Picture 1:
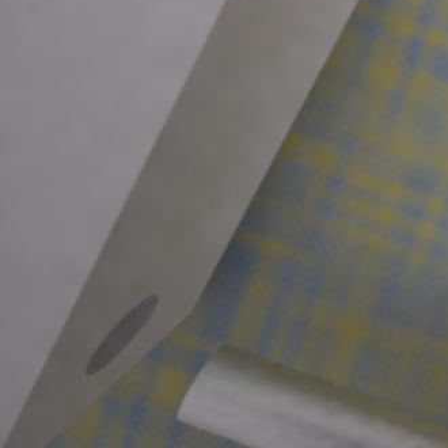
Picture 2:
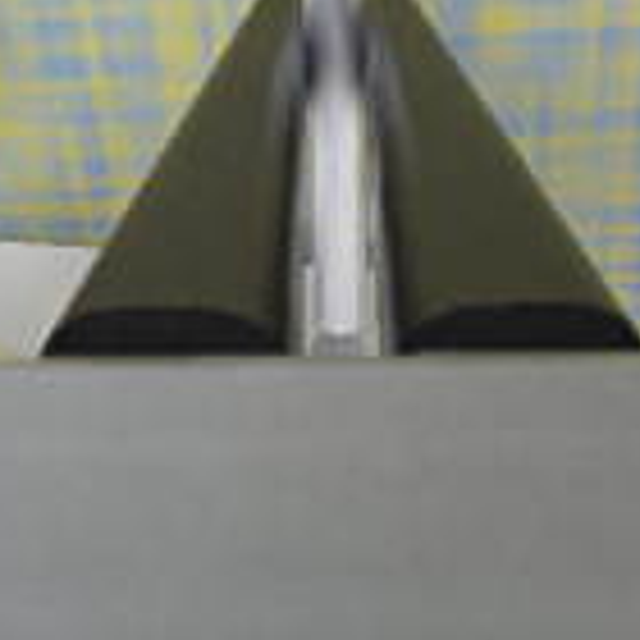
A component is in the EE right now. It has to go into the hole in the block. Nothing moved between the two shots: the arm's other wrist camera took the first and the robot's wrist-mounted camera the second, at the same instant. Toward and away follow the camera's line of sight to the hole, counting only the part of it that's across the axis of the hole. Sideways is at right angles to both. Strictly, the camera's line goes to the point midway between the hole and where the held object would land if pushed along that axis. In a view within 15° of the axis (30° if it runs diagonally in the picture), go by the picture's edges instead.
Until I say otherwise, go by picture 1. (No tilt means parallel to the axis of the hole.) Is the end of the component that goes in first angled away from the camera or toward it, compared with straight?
away
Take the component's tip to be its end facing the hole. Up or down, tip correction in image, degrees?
Up 4.6°
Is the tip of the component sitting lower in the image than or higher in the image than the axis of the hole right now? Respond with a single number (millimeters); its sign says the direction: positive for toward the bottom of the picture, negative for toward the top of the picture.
0
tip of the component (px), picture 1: [204, 380]
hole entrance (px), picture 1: [124, 333]
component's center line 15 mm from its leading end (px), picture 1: [371, 441]
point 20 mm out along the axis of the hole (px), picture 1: [334, 436]
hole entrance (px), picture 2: [338, 355]
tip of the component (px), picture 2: [340, 313]
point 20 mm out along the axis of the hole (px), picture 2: [357, 224]
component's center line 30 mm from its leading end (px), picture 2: [336, 90]
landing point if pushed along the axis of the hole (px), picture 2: [333, 363]
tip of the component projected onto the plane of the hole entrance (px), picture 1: [116, 336]
